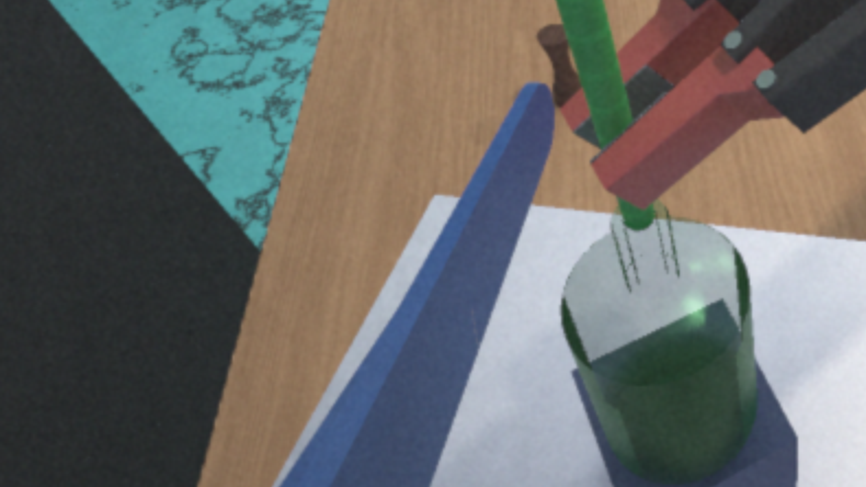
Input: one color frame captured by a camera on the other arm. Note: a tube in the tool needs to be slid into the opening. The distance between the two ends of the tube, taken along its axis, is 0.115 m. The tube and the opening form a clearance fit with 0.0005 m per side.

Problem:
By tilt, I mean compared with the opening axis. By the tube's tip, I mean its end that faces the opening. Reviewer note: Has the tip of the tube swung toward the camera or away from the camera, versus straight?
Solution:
The tip has swung 7° away from the camera.
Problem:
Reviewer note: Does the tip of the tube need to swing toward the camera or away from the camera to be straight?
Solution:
The tip needs to swing 7° toward the camera.
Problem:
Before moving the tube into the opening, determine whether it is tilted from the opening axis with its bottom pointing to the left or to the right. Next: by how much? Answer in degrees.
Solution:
Right, 1°
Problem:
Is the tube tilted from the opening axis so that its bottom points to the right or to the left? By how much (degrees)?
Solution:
Right, 1°
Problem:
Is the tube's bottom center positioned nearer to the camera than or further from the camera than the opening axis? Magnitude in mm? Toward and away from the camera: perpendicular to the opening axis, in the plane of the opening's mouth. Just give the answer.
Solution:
Further, 0.1 mm
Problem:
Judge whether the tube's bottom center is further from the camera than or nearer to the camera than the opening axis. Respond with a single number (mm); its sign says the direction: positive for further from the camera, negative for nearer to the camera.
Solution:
0.1
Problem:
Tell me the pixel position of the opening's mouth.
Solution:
(639, 218)
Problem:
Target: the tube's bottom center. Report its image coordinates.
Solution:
(639, 216)
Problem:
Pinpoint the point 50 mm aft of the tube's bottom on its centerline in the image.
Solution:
(611, 117)
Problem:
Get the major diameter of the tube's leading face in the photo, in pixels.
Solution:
32 px
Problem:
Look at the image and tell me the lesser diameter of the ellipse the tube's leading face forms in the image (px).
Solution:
27 px
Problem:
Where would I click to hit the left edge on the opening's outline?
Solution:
(622, 223)
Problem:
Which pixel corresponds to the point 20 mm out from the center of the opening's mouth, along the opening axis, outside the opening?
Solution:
(630, 176)
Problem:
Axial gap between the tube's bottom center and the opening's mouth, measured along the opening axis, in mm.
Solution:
0.7 mm
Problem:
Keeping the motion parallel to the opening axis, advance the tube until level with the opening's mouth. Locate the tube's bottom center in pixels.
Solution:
(639, 218)
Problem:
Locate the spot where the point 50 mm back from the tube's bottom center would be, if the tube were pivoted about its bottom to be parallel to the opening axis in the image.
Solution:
(612, 98)
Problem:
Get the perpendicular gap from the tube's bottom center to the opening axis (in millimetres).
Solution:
0.1 mm
